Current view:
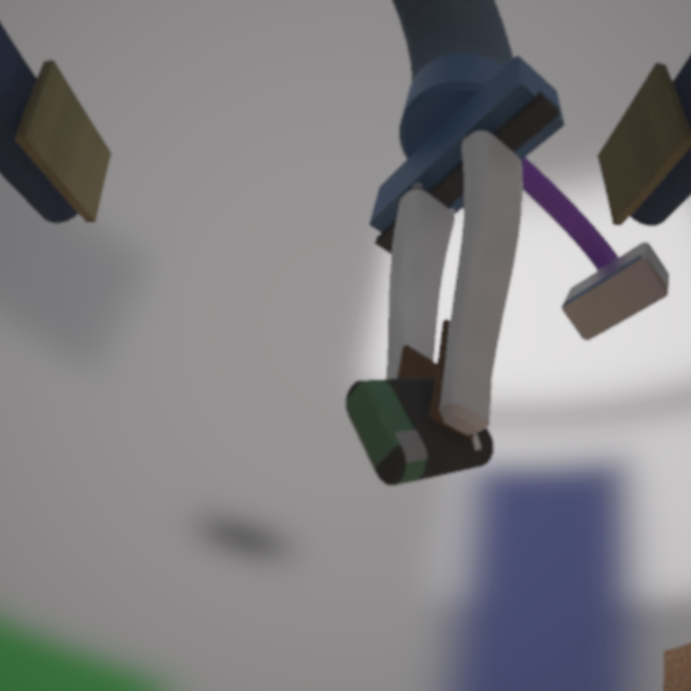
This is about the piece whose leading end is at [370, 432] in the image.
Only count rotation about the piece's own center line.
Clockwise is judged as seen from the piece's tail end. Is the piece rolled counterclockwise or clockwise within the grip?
Clockwise
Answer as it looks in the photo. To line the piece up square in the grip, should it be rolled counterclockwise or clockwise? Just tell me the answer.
Clockwise
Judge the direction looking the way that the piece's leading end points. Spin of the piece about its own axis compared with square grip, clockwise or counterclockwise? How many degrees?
Clockwise, 17°
